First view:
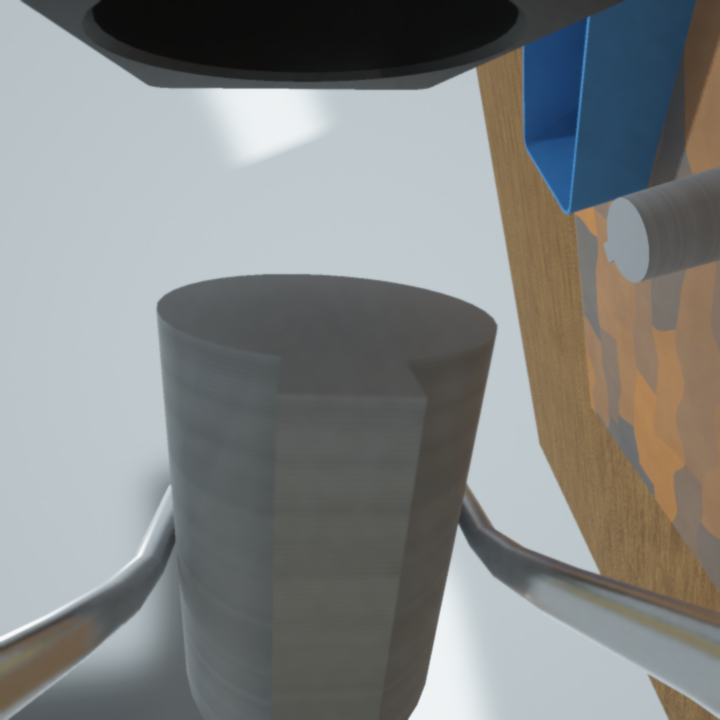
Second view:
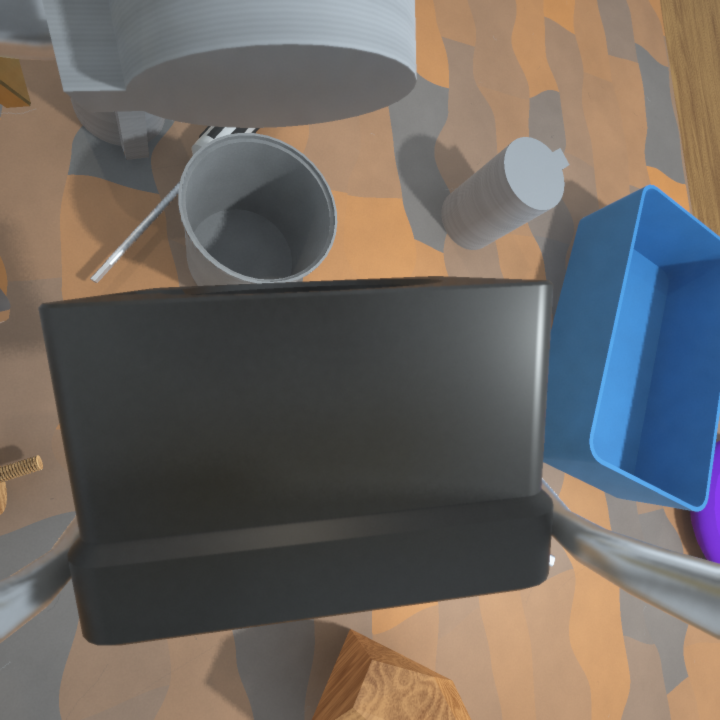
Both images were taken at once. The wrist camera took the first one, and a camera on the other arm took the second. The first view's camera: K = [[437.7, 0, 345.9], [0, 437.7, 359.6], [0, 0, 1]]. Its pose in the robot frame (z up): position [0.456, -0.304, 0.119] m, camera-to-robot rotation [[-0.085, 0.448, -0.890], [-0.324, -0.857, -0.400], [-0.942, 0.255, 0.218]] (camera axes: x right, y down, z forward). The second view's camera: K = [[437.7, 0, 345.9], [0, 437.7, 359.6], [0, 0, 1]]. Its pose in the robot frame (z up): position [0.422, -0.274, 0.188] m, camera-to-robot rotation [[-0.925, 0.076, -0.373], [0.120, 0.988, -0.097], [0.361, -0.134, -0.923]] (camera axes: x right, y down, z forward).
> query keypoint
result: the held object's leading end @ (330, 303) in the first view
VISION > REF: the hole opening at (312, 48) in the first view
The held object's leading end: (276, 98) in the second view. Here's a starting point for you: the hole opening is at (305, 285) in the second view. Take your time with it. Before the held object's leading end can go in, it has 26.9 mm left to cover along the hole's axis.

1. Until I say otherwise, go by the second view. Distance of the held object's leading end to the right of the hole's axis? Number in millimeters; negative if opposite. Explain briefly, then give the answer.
Leading end at (276, 98), hole at (305, 285)
Gap along the axis ≈ 26.9 mm
Pushed straight in, it lands at (288, 285)
Its miss has a component of 16.9 px left
Scale that way ≈ 6.4 px/mm
Offset = 16.9 / 6.4 = 2.6 mm
Answer: -2.6
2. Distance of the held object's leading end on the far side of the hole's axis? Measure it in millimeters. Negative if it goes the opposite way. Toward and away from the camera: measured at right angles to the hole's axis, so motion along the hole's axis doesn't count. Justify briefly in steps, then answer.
The second view: leading end at (276, 98), hole at (305, 285)
The first view: leading end at (330, 303), hole at (312, 48)
Let g be the gap along the axis, d the offset away from the second view's camera, and s the offset to the right in the second view
s ≈ -2.6 mm
In the second view it looks 26.9 mm out along the axis: 1.0 g + 0.03 d = 26.9
In the first view it looks 1.1 mm across the axis (right is positive): 0.99 d - 0.13 s = 1.1
Solving: g = 26.9 mm, d = 0.8 mm
Answer: 0.8
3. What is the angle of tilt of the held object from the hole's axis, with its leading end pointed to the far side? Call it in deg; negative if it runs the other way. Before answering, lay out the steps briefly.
Leading end at (276, 98)
10 mm back along its center line: (268, 16)
If it were straight, that would be at (271, 19)
The difference has a component of 3.9 px to the near side
At about 4.05 px/mm, that's 3.9 / 4.05 = 1.0 mm
Its tail end leans asin(1.0 / 10) = 6° that way, so its leading end points to the far side
Answer: 6
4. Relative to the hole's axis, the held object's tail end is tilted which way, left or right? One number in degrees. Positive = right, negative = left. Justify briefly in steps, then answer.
Leading end at (276, 98)
10 mm back along its center line: (268, 16)
If it were straight, that would be at (271, 19)
The difference has a component of 3.4 px left
At about 7.26 px/mm, that's 3.4 / 7.26 = 0.5 mm
Its tail end leans asin(0.5 / 10) = 3° that way, so its leading end points right
Answer: -3
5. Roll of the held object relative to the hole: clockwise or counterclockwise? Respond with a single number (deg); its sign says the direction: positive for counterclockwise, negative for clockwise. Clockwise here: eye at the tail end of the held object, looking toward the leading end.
5
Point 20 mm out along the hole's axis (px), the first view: (319, 244)
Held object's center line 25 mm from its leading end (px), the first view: (320, 472)
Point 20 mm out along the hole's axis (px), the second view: (298, 147)
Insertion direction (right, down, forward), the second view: [0.04, 0.98, 0.21]
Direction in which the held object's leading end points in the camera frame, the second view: [0.07, 0.95, 0.30]
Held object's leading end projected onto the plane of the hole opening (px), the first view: (322, 42)
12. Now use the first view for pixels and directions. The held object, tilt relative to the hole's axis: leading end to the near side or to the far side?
Far side
